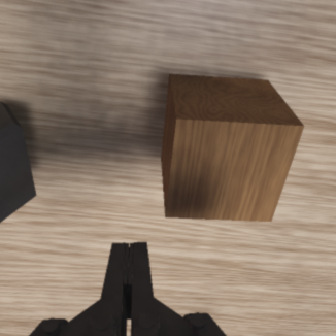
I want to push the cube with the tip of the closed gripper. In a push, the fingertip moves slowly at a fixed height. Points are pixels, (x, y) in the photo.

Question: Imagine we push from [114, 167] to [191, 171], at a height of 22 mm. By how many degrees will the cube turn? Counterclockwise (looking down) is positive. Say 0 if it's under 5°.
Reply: 32
